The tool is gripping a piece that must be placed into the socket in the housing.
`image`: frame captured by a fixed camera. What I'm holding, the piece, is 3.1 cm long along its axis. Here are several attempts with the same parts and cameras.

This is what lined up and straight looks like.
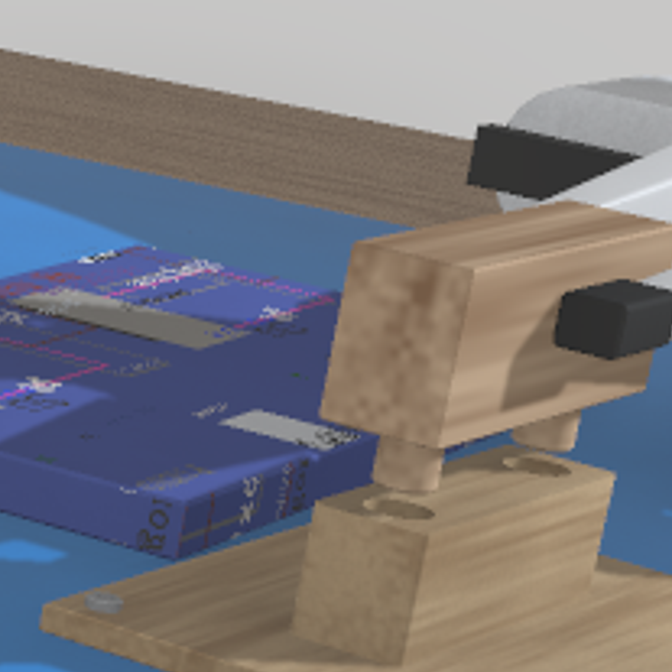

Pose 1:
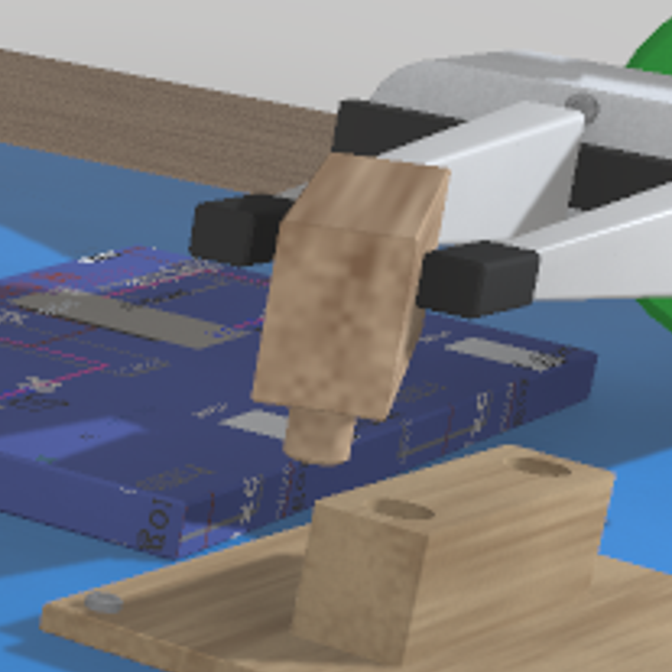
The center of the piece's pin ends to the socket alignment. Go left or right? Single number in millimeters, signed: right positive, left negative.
+19.0
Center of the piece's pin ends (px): [329, 426]

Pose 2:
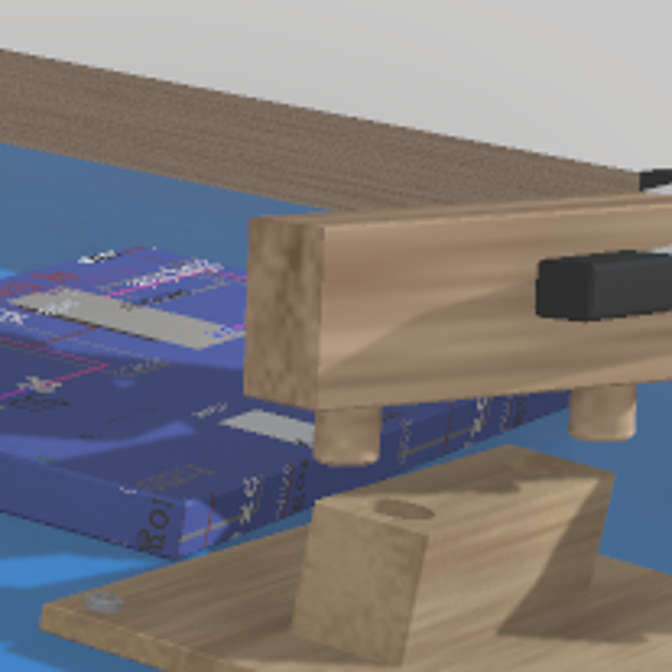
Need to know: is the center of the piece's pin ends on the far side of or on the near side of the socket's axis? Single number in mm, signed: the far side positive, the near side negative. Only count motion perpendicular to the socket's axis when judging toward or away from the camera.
-3.4
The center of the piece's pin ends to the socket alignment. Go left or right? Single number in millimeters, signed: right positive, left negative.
+0.3
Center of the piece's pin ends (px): [475, 449]

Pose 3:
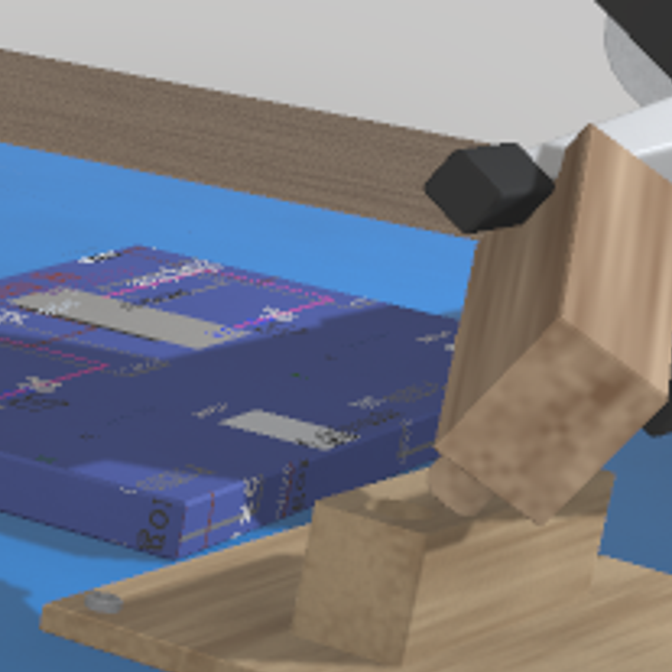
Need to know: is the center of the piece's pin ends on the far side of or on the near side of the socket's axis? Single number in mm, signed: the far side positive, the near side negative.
-5.7
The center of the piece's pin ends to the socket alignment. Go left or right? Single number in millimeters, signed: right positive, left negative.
+2.5
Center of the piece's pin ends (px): [462, 424]

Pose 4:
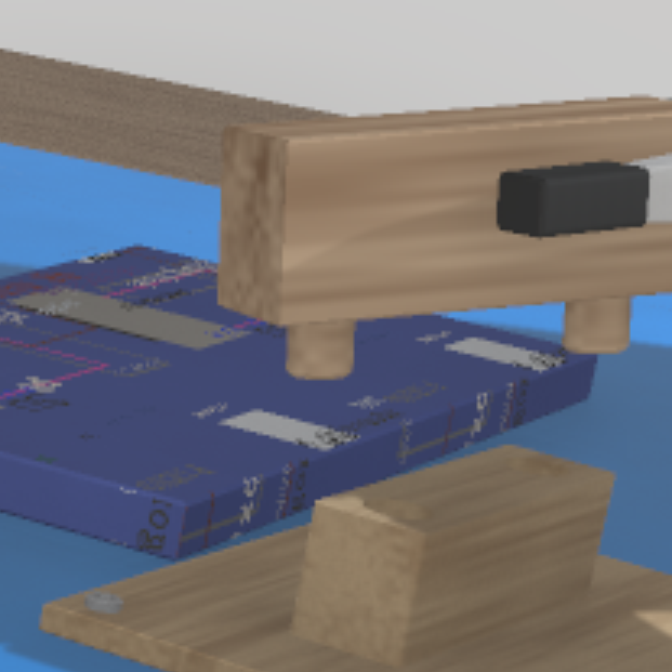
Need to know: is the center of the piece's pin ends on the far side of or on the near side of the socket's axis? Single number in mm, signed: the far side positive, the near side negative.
-7.7
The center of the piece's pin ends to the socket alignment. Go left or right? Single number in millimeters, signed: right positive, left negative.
+4.6
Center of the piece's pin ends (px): [458, 361]

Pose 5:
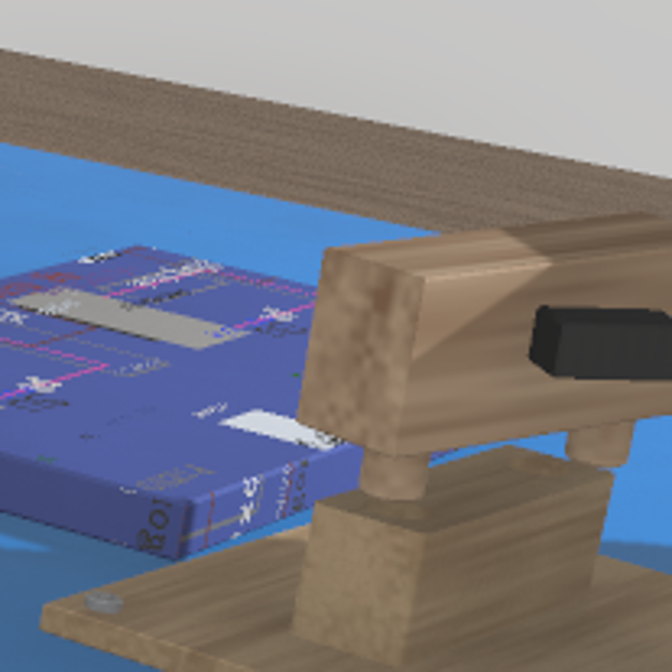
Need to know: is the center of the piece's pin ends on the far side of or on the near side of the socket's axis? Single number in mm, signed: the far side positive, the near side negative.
-3.4
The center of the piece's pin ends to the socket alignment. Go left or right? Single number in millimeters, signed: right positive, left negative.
-2.8
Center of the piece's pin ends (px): [494, 477]

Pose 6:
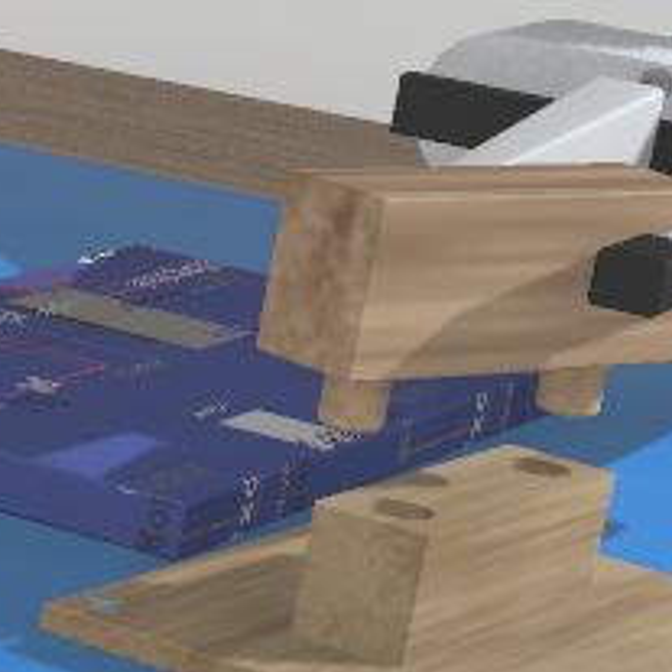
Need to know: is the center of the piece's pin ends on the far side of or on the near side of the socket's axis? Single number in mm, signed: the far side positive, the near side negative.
-6.7
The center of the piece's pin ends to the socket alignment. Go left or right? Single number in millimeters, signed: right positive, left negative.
+3.0
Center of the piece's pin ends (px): [459, 417]

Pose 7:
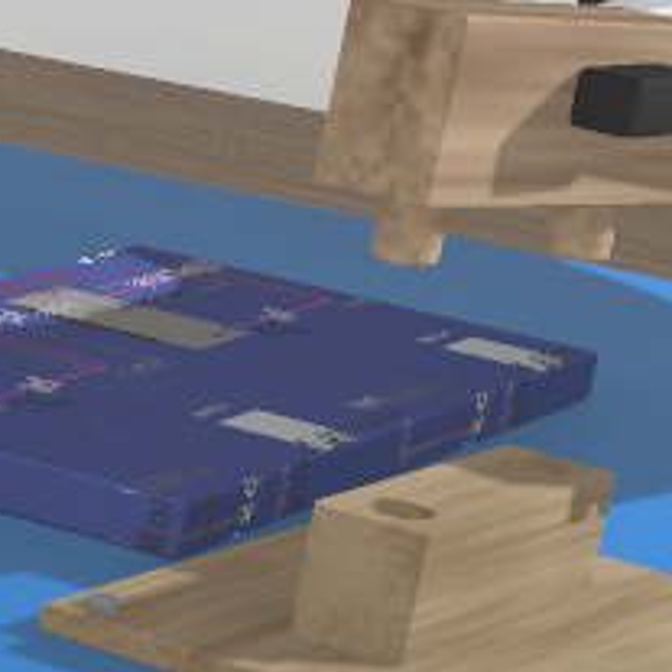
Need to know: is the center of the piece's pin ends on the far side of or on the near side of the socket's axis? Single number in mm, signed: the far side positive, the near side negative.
-7.8
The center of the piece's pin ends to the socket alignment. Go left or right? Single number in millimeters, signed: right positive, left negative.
+3.2
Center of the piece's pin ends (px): [491, 258]
